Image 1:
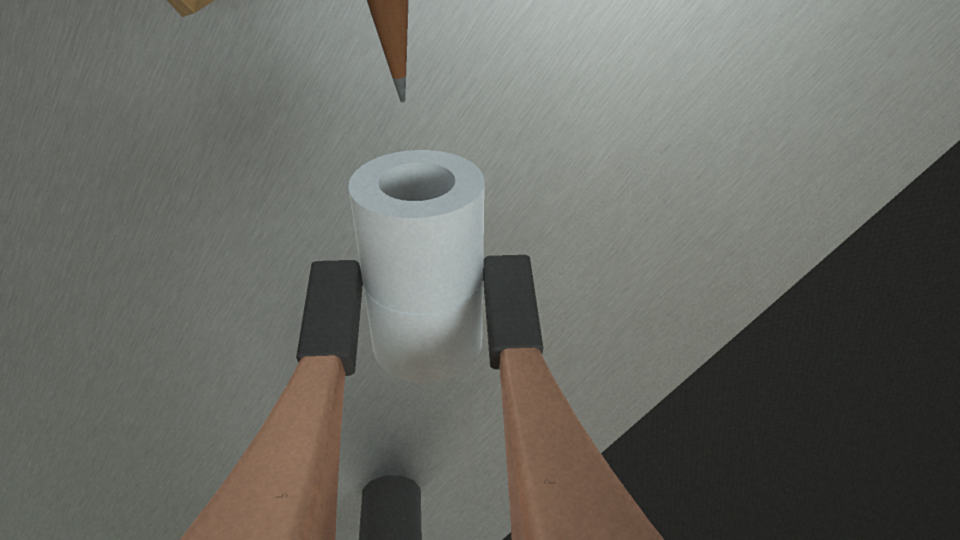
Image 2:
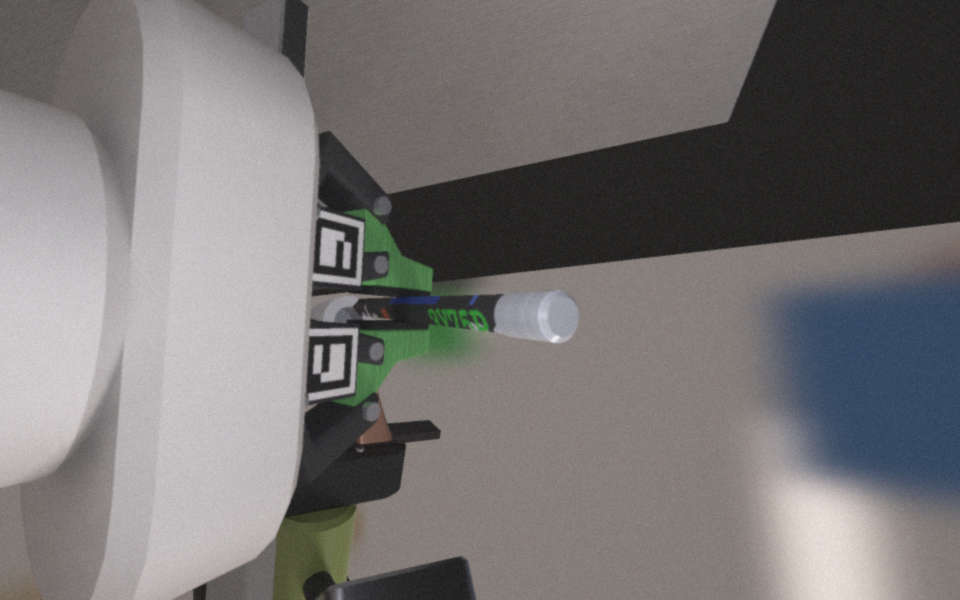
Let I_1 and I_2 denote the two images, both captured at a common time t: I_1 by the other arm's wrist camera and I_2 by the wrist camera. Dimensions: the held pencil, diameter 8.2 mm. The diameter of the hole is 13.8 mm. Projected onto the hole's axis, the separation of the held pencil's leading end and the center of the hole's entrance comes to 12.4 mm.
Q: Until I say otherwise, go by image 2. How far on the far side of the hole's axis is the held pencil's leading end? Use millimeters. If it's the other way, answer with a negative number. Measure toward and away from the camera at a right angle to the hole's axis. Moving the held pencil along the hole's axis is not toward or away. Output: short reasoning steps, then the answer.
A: Image 2: leading end at [353, 306], hole at [349, 320]
Image 1: leading end at [402, 101], hole at [417, 180]
Let g be the gap along the axis, d the offset away from image 2's camera, and s the offset downward in image 2
s ≈ -6.2 mm
In image 2 it looks 2.4 mm out along the axis: 0.27 g + 0.96 d + 0.05 s = 2.4
In image 1 it looks 13.8 mm out along the axis: 0.87 g + 0.08 d - 0.49 s = 13.8
Solving: g = 12.4 mm, d = -0.7 mm
Answer: -0.7

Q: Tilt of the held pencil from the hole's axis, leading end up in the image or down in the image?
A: up

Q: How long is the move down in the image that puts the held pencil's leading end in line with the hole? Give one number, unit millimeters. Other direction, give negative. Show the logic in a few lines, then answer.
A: Leading end at [353, 306], hole at [349, 320]
Gap along the axis ≈ 12.4 mm
Pushed straight in, it lands at [346, 308]
Its miss has a component of 12.7 px up in the image
Scale that way ≈ 2.04 px/mm
Offset = 12.7 / 2.04 = 6.2 mm
Answer: 6.2

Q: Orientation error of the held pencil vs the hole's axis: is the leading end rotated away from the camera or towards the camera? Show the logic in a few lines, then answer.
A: Leading end at [353, 306]
50 mm back along its center line: [384, 308]
If it were straight, that would be at [393, 298]
The difference has a component of 9.7 px towards the camera
At about 2.67 px/mm, that's 9.7 / 2.67 = 3.6 mm
Its tail end leans asin(3.6 / 50) = 4° that way, so its leading end points away from the camera
Answer: away
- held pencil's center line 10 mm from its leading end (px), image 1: [394, 44]
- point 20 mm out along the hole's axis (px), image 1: [409, 70]
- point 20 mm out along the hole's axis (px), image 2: [361, 319]
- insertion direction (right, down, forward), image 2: [-0.55, 0.07, 0.83]
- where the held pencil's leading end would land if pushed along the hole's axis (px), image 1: [407, 165]
